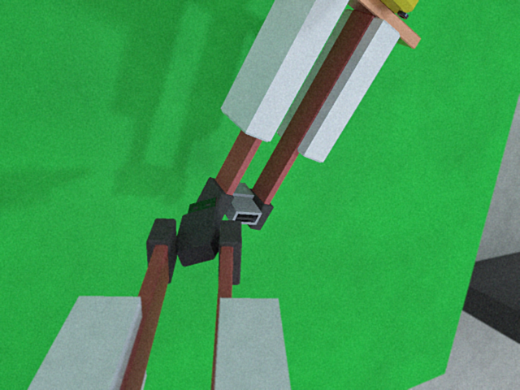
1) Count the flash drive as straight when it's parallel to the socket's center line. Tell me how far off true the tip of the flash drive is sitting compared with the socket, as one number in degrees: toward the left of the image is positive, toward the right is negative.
-15.4°
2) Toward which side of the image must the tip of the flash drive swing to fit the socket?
Left
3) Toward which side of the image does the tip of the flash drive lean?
Right
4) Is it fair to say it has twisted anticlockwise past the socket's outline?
Yes
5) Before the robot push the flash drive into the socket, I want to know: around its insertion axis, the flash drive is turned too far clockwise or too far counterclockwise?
Too far counterclockwise
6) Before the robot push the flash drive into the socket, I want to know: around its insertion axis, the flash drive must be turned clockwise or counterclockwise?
Clockwise
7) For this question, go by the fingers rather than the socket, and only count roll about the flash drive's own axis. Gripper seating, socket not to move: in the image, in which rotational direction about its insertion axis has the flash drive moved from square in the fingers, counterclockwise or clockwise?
Counterclockwise
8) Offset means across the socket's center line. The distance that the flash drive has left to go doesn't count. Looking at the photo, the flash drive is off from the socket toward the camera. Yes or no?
Yes
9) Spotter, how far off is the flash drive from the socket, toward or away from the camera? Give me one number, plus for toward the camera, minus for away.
+26.7 mm
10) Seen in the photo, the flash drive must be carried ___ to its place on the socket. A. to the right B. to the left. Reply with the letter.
A
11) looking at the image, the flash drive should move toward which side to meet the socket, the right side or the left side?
the right side
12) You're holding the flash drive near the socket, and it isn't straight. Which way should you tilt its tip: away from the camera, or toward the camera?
toward
